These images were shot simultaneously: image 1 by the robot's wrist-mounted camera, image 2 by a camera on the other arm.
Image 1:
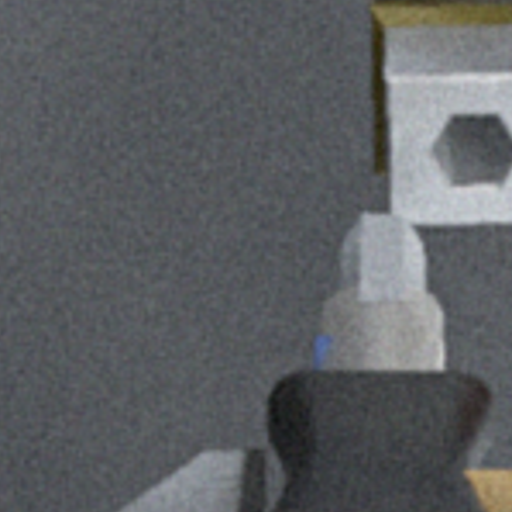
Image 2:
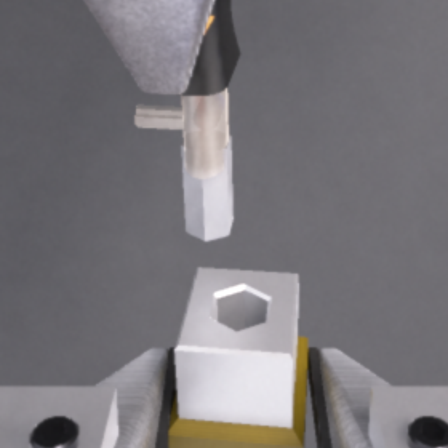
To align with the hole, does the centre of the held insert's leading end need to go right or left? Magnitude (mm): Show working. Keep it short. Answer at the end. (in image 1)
Tip at (382,244), hole at (474,152)
Gap along the axis ≈ 6.3 mm
Pushed straight in, it lands at (382,207)
Its miss has a component of 94.7 px left
Scale that way ≈ 11.21 px/mm
Offset = 94.7 / 11.21 = 8.4 mm
Answer: right, 8.4 mm
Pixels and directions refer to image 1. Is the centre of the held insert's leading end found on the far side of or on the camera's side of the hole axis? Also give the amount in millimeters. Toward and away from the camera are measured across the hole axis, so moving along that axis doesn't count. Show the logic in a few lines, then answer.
Image 1: tip at (382,244), hole at (474,152)
Image 2: tip at (209,227), hole at (240,307)
Let g be the gap along the axis, d the offset away from image 1's camera, and s the offset to the right in image 1
s ≈ -8.4 mm
In image 1 it looks 6.7 mm out along the axis: 0.45 g + 0.89 d + 0.06 s = 6.7
In image 2 it looks 10.6 mm out along the axis: 0.75 g + 0.07 d - 0.65 s = 10.6
Solving: g = 6.4 mm, d = 4.9 mm
Answer: far side, 4.9 mm
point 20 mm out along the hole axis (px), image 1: (488,273)
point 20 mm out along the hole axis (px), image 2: (237,174)
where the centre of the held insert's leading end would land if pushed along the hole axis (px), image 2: (211,264)
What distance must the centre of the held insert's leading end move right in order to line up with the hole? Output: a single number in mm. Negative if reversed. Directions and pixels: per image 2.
3.8
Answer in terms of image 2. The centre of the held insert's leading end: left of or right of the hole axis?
left
